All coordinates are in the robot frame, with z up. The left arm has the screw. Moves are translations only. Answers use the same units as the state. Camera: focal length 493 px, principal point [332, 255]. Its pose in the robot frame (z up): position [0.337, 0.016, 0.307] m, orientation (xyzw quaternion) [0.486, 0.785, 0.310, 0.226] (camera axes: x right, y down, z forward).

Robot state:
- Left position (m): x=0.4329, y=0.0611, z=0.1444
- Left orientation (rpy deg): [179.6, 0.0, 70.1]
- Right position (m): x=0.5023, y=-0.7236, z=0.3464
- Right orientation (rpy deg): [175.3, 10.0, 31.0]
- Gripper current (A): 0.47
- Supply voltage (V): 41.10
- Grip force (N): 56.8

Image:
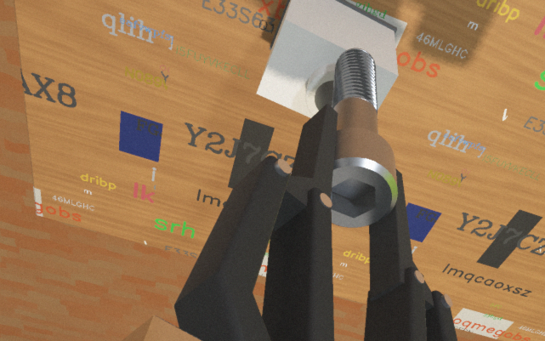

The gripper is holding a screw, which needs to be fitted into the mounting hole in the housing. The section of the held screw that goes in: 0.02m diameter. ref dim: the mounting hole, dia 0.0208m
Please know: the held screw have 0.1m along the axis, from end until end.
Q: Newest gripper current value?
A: 0.47 A
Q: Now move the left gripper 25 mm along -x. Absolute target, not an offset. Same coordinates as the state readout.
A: x=0.4079, y=0.0611, z=0.1444
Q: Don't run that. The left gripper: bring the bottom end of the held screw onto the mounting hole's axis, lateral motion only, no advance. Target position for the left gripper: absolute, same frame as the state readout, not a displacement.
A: x=0.4529, y=0.0594, z=0.1444
